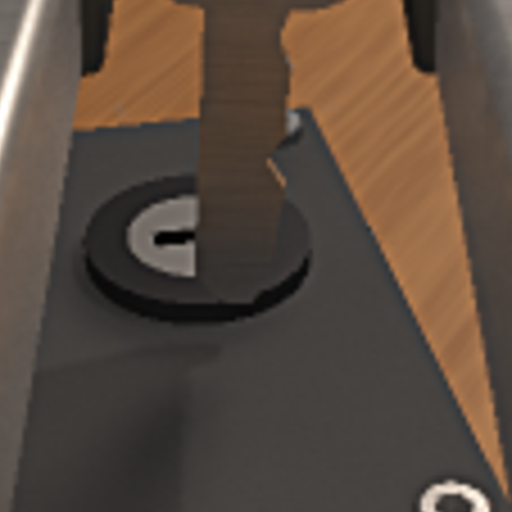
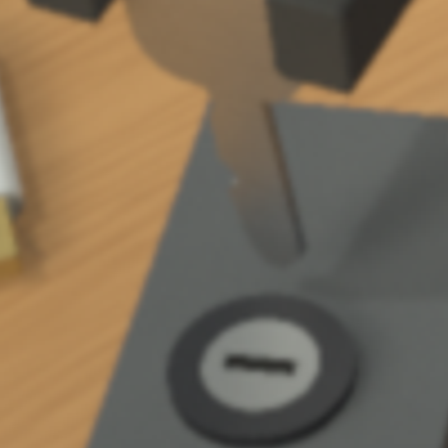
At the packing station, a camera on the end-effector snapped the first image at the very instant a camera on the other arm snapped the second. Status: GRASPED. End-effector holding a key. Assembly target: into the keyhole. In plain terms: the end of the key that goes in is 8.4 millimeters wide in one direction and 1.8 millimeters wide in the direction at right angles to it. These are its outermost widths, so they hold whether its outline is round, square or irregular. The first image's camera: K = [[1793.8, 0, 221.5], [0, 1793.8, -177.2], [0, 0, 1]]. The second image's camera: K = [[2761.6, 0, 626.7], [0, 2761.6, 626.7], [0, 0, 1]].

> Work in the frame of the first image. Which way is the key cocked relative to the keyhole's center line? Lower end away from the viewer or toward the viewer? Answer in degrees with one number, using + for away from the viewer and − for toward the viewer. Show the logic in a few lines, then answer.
If it were straight, the key would be seen about 54° from end-on
It's seen about 56° from end-on
Its top leans 56 - 54 = 2° away from the viewer, so its lower end points toward the viewer
=> -2

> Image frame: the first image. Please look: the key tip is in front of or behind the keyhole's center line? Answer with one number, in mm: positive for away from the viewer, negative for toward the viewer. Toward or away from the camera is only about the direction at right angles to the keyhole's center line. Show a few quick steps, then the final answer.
The first image: lower end at (237, 298), keyhole at (197, 235)
The second image: lower end at (278, 261), keyhole at (260, 364)
Let g be the gap along the axis, d the offset away from the first image's camera, and s the offset to the right in the first image
s ≈ 4.0 mm
In the first image it looks -5.9 mm out along the axis: 0.83 g + 0.55 d - 0.01 s = -5.9
In the second image it looks 12.2 mm out along the axis: 0.67 g - 0.61 d + 0.42 s = 12.2
Solving: g = 2.5 mm, d = -14.5 mm
=> -14.5

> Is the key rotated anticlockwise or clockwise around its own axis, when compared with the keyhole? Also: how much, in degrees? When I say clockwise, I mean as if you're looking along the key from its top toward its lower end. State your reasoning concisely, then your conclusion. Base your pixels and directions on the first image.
Across its lower end, its midline runs from (224, 298) to (251, 299)
Matched to the keyhole, that would run from (224, 299) to (250, 297)
So it's rolled about 13° clockwise
=> Clockwise, 13°
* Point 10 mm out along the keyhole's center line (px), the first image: (197, 150)
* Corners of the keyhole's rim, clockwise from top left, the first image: (151, 233), (238, 223), (244, 237), (156, 247)
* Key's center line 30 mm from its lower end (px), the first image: (250, 11)
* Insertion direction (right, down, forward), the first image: [0.00, 0.94, 0.35]
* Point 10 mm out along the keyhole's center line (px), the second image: (248, 310)
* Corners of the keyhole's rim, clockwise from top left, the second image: (226, 352), (299, 360), (294, 376), (221, 368)
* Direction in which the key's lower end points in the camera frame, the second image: [0.07, 0.56, 0.83]
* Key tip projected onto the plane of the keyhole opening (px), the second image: (281, 274)
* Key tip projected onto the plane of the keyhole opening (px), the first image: (237, 320)
